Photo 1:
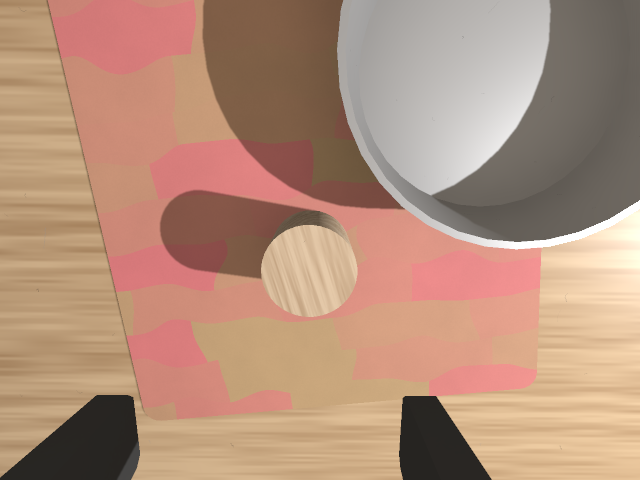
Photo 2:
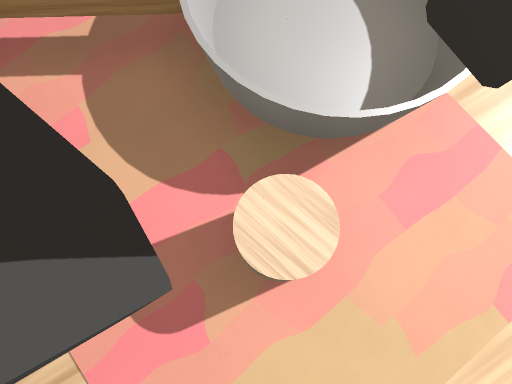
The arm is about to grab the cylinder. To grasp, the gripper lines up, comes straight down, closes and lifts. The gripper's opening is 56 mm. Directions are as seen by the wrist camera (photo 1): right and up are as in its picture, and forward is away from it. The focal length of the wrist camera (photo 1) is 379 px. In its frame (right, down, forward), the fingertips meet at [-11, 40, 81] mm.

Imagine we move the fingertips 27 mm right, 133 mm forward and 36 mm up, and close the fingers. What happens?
A finger hits the cylinder on the way in.
